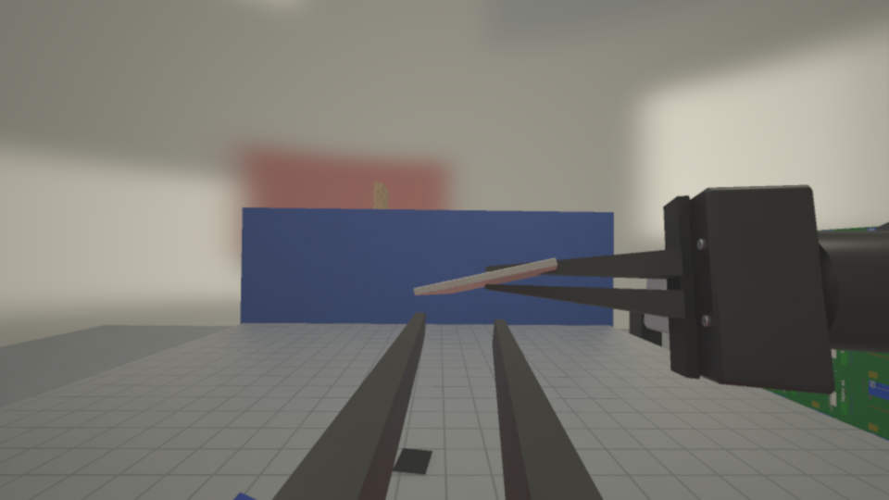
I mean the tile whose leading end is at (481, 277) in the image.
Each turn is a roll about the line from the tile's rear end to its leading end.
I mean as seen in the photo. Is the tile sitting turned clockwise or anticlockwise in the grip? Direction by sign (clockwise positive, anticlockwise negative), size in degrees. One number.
-13
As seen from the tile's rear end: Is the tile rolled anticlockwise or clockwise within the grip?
Clockwise
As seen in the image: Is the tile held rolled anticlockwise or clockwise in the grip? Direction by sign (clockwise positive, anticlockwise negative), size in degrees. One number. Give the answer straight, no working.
-13
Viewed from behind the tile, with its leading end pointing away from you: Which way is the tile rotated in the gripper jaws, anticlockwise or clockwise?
Clockwise
